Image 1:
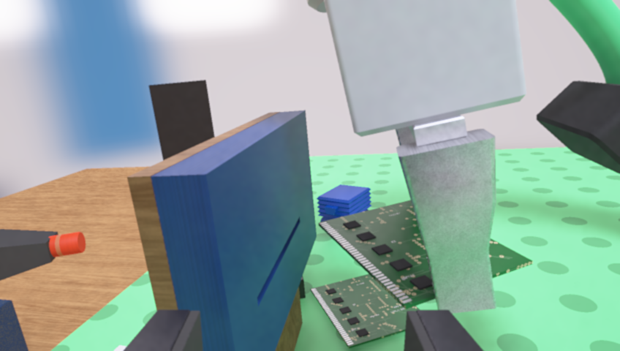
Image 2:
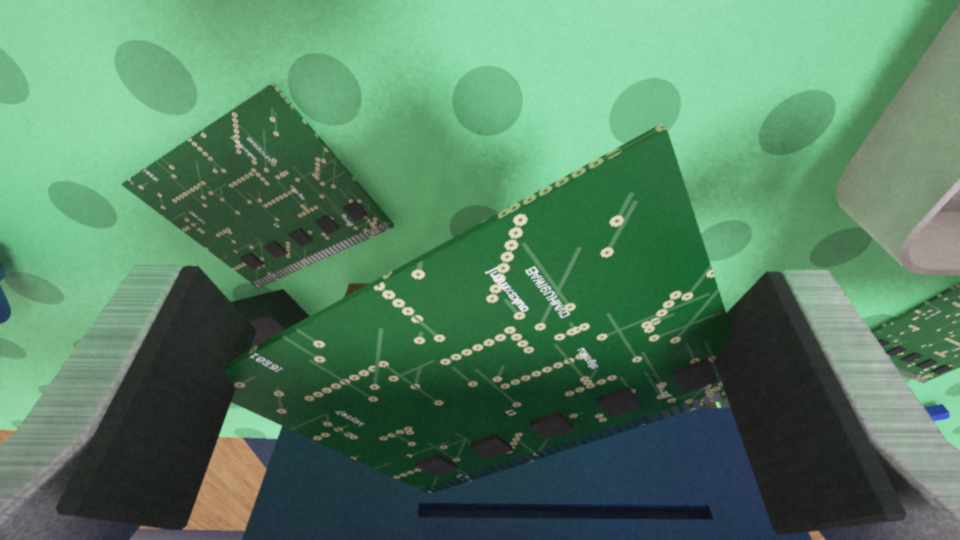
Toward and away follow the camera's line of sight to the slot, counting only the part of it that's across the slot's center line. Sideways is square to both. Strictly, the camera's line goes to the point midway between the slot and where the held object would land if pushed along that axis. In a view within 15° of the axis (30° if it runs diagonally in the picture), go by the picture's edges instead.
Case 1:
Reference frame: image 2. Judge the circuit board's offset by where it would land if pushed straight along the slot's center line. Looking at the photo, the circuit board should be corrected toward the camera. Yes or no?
Yes
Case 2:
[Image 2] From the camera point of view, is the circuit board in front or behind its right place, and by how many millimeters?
Behind, 2.2 mm
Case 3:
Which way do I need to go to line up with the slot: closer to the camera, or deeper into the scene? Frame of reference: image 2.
Closer to the camera.
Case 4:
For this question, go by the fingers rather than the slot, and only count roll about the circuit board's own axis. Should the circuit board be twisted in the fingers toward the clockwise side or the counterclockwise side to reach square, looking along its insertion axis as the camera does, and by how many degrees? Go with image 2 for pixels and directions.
the clockwise side, 5 degrees
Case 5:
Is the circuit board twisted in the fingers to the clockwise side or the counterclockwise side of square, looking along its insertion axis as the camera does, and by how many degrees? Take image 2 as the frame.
the counterclockwise side, 5 degrees
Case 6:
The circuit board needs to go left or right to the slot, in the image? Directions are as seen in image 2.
Right
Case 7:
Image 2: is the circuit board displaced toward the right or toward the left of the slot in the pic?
toward the left
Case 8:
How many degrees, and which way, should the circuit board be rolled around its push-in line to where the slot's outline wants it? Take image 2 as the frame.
5° clockwise.
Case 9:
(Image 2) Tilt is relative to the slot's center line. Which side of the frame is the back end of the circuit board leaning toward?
Left
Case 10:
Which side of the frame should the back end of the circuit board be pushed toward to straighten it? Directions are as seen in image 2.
Right
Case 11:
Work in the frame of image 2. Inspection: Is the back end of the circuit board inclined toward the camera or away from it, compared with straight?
The back end is inclined 19° toward the camera.
